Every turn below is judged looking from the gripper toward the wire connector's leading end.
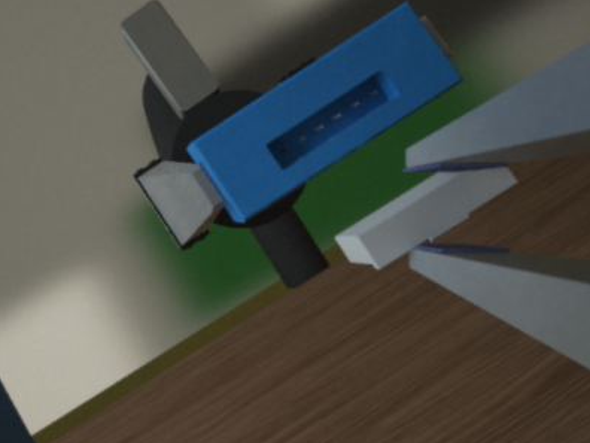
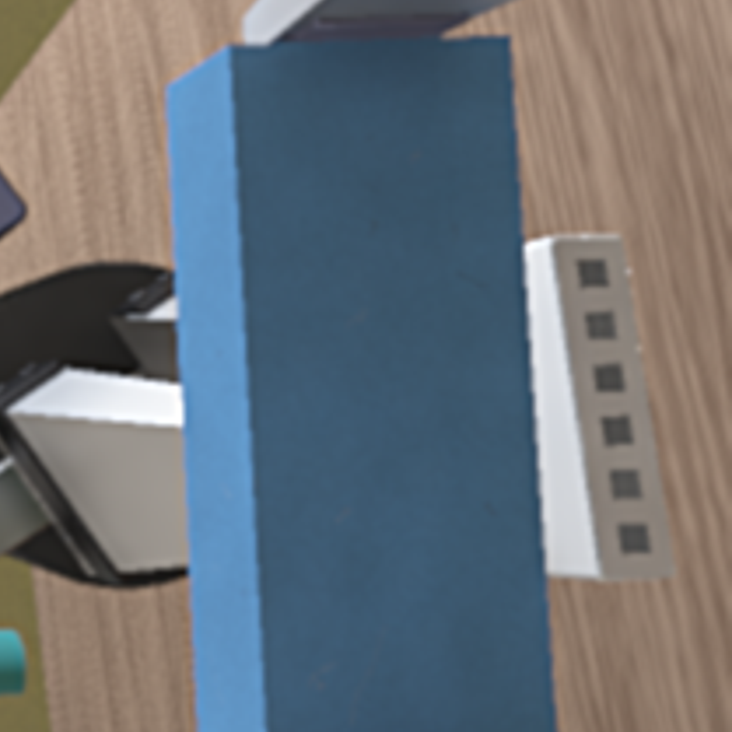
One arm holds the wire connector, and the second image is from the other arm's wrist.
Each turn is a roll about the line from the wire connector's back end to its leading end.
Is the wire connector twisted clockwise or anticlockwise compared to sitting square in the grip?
anticlockwise
